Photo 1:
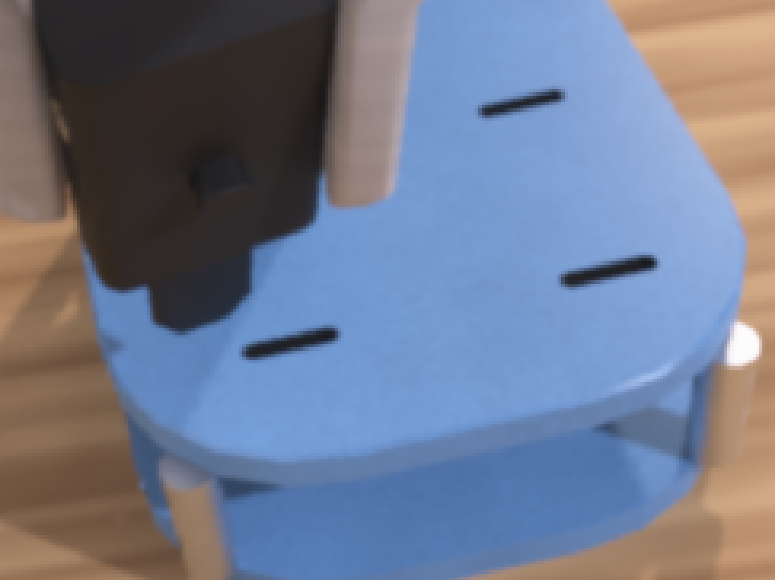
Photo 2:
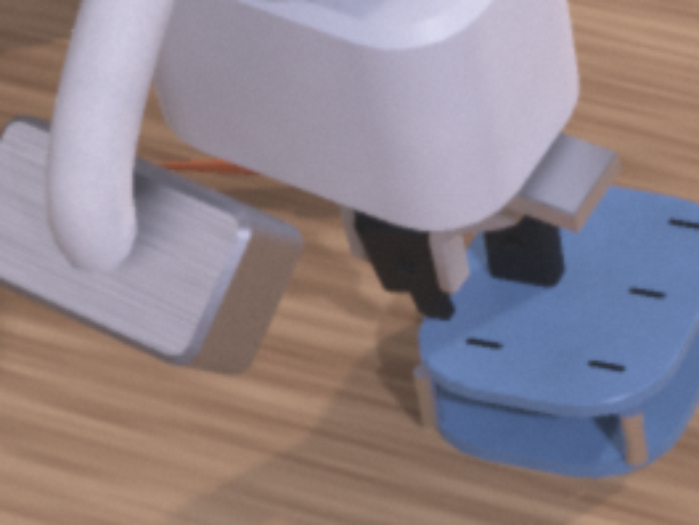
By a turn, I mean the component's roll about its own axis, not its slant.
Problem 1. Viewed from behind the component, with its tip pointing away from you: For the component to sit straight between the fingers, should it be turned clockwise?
yes

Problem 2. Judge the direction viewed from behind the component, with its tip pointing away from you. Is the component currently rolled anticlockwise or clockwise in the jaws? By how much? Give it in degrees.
anticlockwise, 18 deg
